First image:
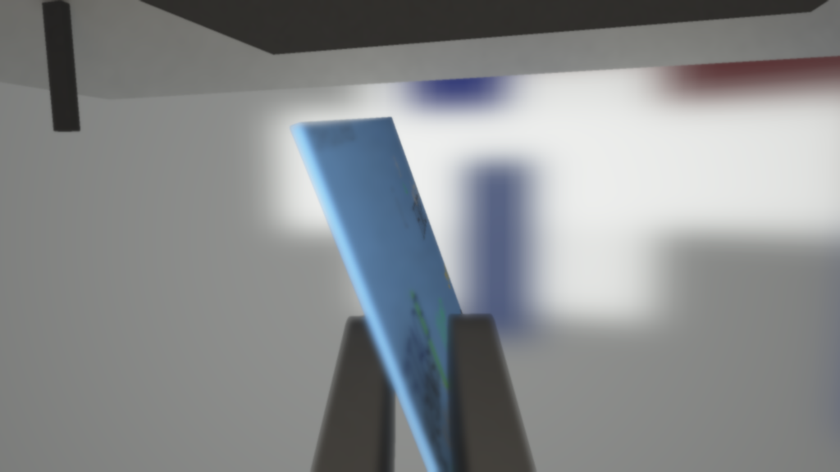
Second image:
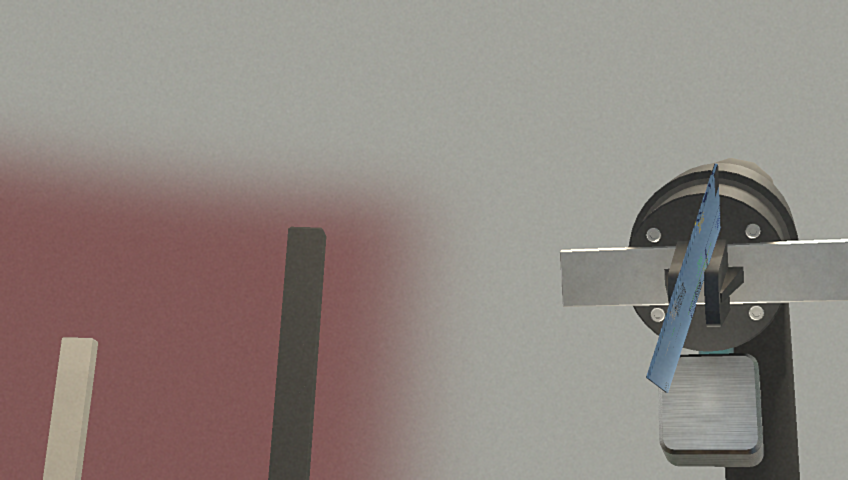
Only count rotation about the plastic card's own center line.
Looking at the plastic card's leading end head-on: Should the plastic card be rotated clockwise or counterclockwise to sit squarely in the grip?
counterclockwise
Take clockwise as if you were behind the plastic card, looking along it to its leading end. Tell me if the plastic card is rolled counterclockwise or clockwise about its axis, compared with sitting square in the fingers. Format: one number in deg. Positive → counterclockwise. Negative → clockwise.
+19
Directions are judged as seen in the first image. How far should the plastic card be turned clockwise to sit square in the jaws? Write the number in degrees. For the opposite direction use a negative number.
+19
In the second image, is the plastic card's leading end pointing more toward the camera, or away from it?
toward
